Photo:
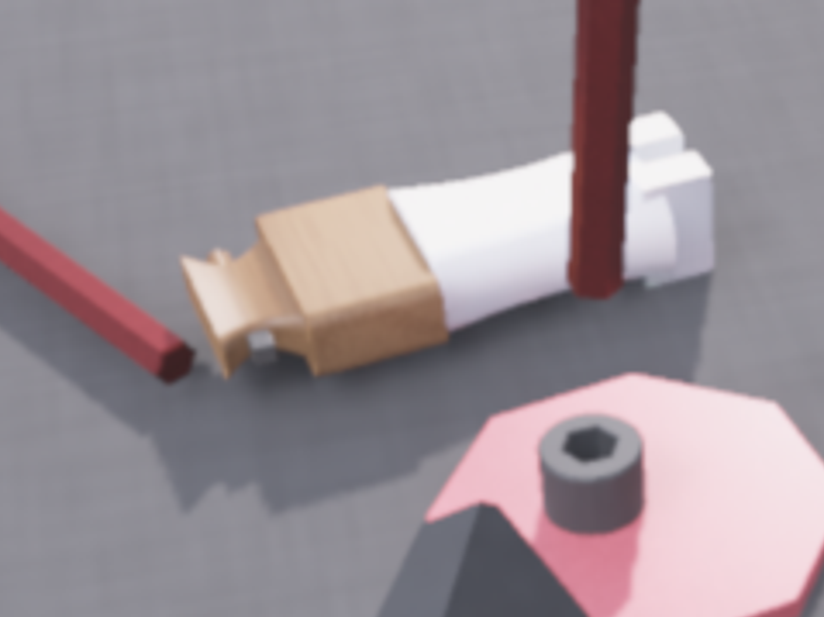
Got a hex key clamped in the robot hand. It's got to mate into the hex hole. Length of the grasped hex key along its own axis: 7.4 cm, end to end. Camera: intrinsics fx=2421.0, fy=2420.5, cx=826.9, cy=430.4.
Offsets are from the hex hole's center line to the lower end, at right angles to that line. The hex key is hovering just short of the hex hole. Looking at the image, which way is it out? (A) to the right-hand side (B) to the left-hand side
A
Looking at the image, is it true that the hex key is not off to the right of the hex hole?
No
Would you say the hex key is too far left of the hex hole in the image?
No
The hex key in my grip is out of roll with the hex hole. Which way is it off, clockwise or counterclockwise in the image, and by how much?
Clockwise, by 23°.
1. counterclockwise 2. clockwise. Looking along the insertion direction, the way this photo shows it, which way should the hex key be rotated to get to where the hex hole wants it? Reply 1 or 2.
1
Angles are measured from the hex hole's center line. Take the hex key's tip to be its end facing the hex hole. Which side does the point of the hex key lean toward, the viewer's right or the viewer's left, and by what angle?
The viewer's left, 5°
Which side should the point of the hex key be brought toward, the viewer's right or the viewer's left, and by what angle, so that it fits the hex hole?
The viewer's right, 5°
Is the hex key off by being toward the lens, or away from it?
Away from the lens, 4.4 mm.
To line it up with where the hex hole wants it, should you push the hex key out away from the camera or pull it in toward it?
Pull in
